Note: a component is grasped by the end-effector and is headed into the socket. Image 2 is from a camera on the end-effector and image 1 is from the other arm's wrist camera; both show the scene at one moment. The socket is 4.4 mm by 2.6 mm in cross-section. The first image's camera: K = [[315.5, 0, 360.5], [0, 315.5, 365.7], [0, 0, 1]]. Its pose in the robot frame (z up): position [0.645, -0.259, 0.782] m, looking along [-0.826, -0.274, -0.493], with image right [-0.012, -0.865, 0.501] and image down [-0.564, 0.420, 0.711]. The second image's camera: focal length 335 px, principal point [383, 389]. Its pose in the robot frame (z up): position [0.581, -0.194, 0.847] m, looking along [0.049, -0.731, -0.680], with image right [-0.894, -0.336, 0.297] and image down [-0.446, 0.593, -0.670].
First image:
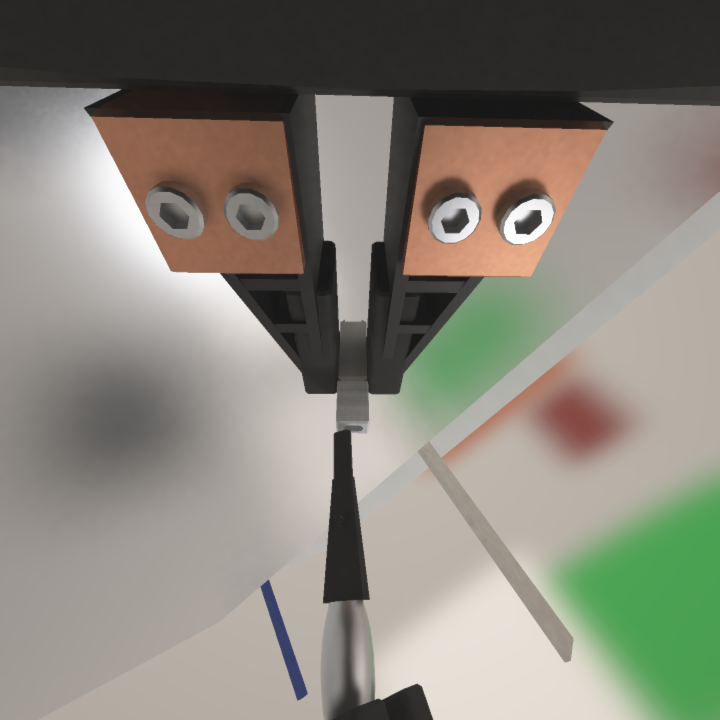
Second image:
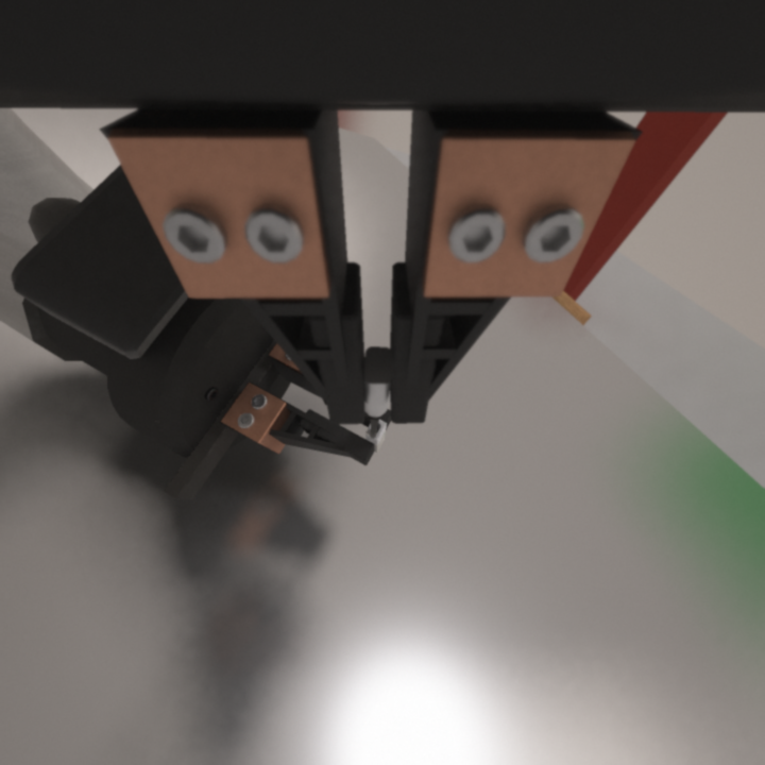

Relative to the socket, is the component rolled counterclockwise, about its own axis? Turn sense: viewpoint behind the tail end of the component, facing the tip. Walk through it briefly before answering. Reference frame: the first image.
Across its tip, its midline runs from [334, 435] to [350, 430]
Matched to the socket, that would run from [333, 433] to [351, 432]
So it's rolled about 27° counterclockwise
Answer: Yes
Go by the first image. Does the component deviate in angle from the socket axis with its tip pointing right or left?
Left
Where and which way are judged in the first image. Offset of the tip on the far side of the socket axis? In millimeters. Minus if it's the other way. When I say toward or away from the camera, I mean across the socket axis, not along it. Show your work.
The first image: tip at [342, 432], socket at [352, 428]
The second image: tip at [373, 433], socket at [375, 428]
Let g be the gap along the axis, d the offset away from the first image's camera, and s the offset to the right in the first image
s ≈ -2.1 mm
In the first image it looks 0.9 mm out along the axis: 0.89 g + 0.46 d + 0.01 s = 0.9
In the second image it looks -0.9 mm across the axis (right is positive): 0.87 d + 0.49 s = -0.9
Solving: g = 1.0 mm, d = 0.1 mm
Answer: 0.1
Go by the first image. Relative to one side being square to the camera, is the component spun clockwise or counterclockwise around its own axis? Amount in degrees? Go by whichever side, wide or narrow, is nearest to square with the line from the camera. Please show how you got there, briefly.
Across its tip, its midline runs from [334, 435] to [350, 430]
Square to the camera, that would run from [333, 433] to [351, 432]
So it's rolled about 27° counterclockwise
Answer: Counterclockwise, 27 degrees
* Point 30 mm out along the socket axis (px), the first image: [351, 612]
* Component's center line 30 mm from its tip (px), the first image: [346, 620]
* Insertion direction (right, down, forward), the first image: [-0.01, -0.78, 0.63]
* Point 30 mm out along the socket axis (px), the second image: [376, 403]
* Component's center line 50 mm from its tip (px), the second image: [377, 373]
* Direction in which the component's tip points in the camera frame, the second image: [-0.05, 0.37, 0.93]
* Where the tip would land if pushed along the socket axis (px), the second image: [373, 433]
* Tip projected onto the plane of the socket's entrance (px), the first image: [342, 428]
